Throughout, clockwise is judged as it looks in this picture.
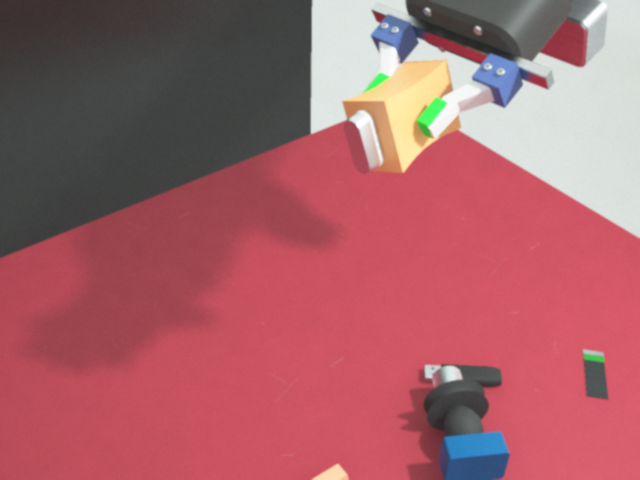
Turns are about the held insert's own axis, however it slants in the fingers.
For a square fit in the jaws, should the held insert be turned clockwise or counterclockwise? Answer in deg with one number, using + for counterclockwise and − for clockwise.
-19
